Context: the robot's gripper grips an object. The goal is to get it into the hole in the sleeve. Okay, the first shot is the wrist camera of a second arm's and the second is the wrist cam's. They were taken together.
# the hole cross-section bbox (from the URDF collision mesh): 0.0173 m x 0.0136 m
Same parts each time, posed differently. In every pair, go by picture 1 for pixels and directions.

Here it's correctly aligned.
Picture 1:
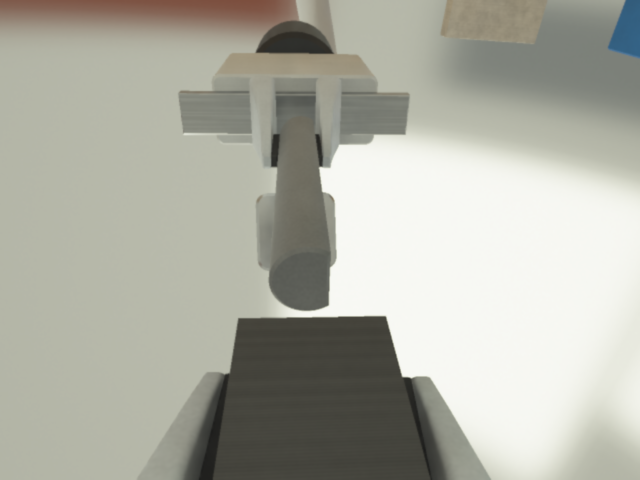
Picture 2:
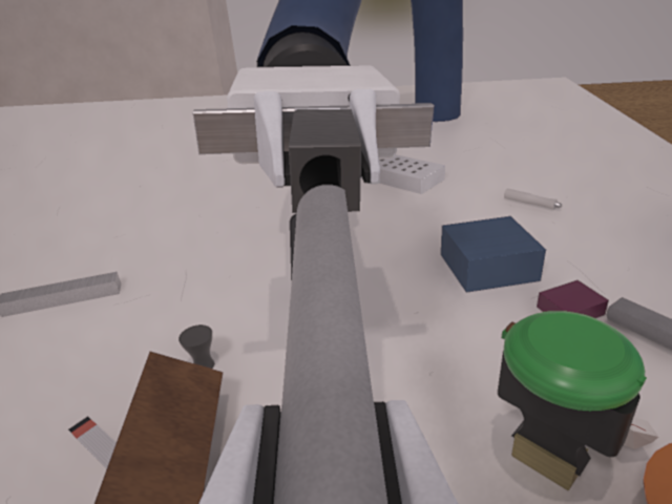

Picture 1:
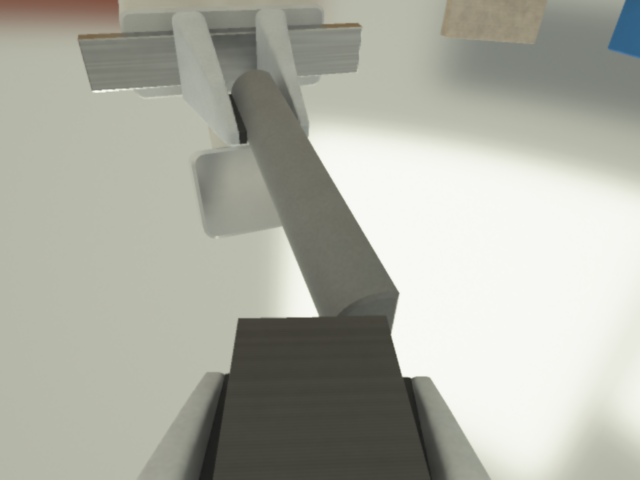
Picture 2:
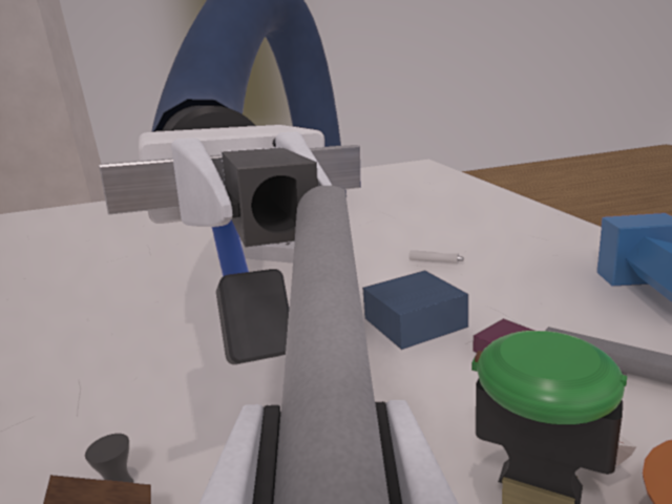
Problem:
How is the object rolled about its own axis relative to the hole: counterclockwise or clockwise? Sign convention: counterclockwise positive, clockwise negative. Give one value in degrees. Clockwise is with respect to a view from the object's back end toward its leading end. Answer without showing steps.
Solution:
-1.8
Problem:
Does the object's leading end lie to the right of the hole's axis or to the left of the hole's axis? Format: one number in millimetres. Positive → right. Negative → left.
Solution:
11.5
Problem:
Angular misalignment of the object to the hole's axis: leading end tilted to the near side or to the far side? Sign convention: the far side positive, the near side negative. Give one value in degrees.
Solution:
13.8
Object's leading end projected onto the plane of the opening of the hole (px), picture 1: (380, 360)

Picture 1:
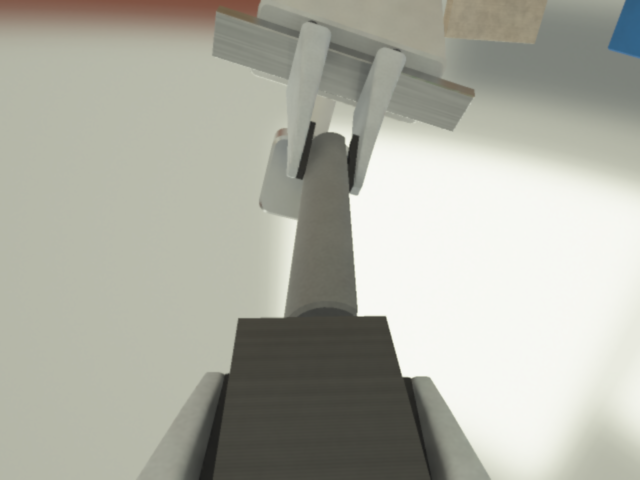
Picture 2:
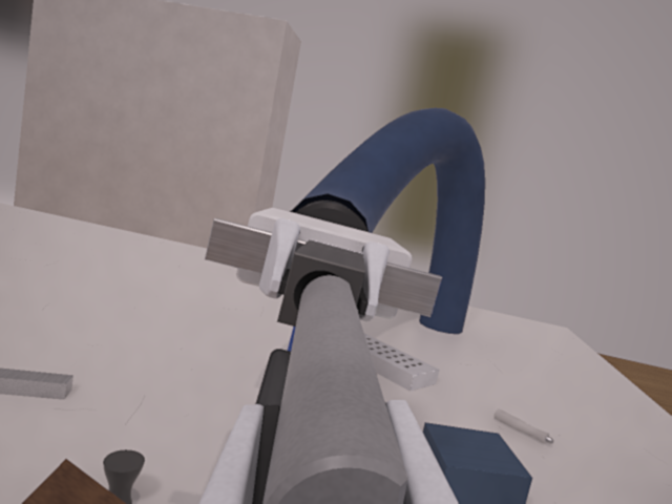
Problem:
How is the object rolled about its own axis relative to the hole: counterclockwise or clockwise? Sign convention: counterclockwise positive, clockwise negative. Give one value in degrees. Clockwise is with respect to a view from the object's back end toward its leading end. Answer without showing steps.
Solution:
4.5
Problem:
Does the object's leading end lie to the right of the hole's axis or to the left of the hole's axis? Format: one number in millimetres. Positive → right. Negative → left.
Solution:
3.0
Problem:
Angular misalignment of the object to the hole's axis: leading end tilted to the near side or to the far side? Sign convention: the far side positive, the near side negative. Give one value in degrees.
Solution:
-0.4
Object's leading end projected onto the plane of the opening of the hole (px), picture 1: (329, 370)

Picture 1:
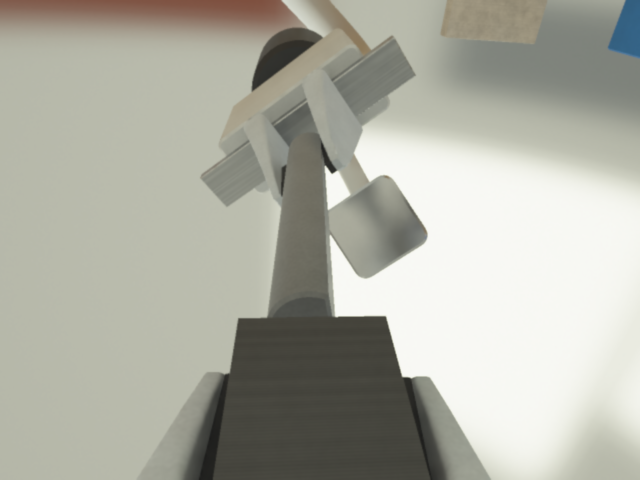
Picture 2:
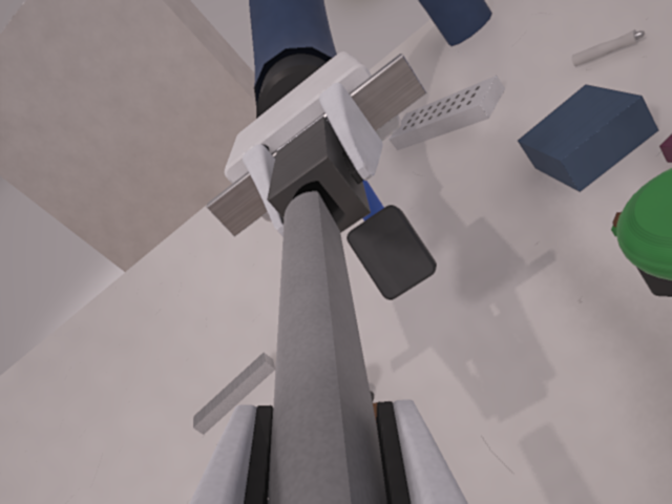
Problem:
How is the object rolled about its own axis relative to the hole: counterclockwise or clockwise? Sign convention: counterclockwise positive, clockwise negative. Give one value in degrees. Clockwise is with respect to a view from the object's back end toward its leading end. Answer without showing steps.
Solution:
-9.1
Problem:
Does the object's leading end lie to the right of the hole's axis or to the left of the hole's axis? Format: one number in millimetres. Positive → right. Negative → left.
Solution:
-0.2
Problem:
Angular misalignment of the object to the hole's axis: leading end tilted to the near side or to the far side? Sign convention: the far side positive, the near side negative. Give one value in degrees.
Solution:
-0.1
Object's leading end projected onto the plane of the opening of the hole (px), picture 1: (311, 380)

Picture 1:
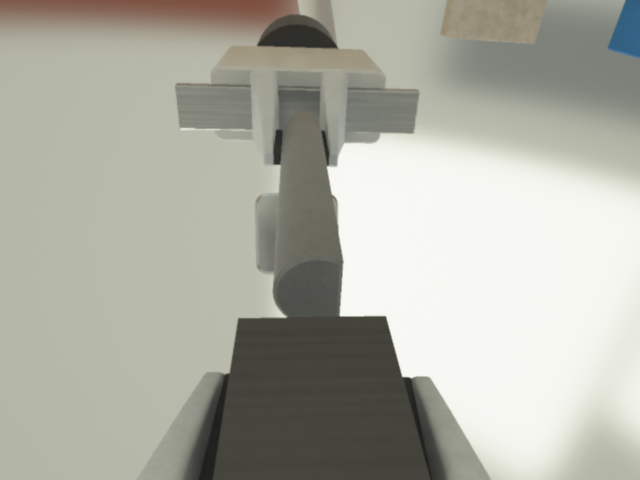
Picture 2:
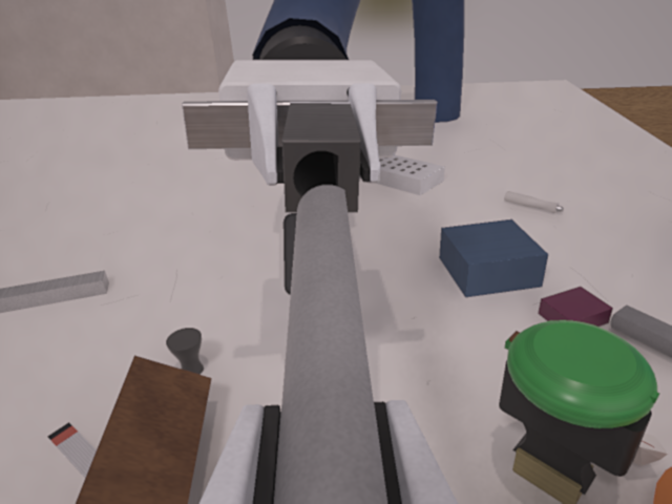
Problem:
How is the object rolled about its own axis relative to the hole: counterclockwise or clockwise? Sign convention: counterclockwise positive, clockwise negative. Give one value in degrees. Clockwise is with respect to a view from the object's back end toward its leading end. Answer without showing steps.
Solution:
1.0
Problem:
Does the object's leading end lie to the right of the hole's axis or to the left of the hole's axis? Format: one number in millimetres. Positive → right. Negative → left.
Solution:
1.7
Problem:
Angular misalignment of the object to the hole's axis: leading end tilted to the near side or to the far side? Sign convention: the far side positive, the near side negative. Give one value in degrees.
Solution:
0.0
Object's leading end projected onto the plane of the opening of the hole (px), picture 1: (320, 348)
